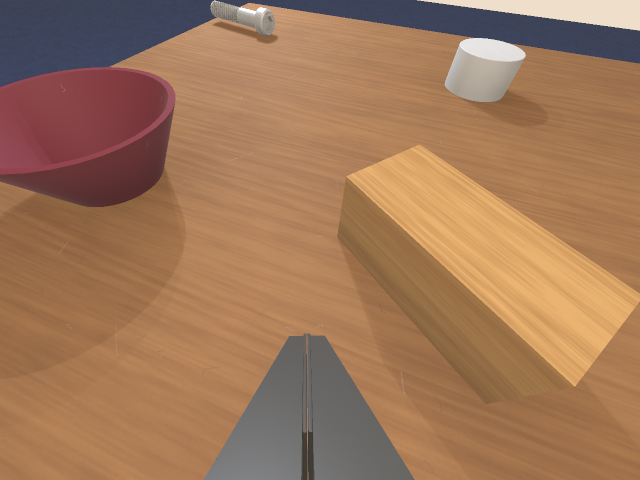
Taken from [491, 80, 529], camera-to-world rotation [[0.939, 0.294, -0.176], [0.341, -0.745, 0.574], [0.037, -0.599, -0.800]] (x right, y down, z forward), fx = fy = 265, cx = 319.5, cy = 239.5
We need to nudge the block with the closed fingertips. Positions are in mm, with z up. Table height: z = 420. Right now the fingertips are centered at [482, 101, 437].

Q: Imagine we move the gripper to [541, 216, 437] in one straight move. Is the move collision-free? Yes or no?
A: No
